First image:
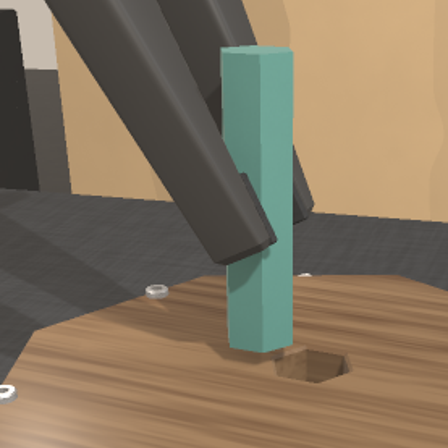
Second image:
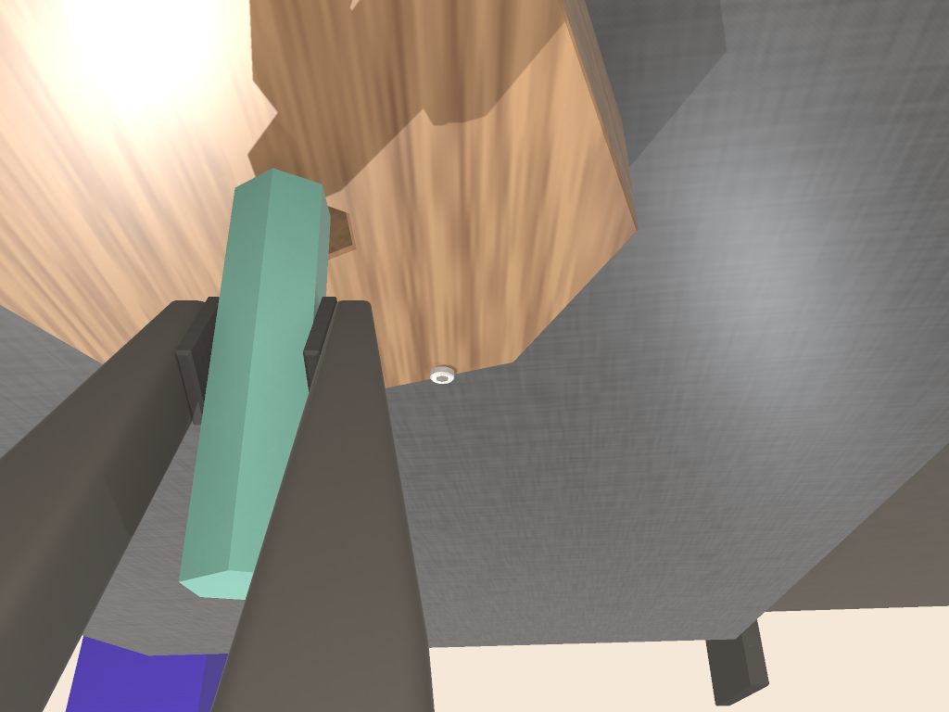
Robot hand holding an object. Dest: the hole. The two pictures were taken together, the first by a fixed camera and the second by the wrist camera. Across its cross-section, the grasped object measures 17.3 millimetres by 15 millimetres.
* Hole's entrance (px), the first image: [311, 363]
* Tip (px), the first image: [259, 339]
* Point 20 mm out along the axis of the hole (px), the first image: [311, 285]
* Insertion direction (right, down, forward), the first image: [0.01, 0.89, 0.46]
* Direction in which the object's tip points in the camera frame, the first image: [0.00, 0.90, 0.43]
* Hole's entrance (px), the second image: [304, 231]
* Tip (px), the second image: [284, 202]
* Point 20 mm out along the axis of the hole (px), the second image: [293, 317]
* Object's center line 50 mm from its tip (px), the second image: [258, 467]
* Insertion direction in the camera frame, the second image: [-0.01, -0.87, 0.50]
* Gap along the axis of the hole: 4.4 mm
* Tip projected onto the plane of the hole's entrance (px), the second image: [287, 184]
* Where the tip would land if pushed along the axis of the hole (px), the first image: [260, 355]

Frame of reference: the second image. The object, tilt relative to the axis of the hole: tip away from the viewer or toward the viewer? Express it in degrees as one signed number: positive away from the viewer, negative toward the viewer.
1

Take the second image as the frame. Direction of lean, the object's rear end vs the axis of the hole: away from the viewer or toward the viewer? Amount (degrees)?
Toward, 1 degree

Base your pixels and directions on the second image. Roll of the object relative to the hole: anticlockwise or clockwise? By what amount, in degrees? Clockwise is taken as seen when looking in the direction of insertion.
0 degrees

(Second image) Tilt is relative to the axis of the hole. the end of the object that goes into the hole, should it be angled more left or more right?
right

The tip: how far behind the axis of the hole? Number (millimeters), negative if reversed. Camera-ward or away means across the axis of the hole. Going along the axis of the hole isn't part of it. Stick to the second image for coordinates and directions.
-12.6

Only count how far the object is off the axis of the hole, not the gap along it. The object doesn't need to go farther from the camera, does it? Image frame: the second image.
Yes, it does.

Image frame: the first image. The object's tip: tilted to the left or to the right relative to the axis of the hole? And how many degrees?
Left, 1 degree

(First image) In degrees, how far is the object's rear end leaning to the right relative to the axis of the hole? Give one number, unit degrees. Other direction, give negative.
1
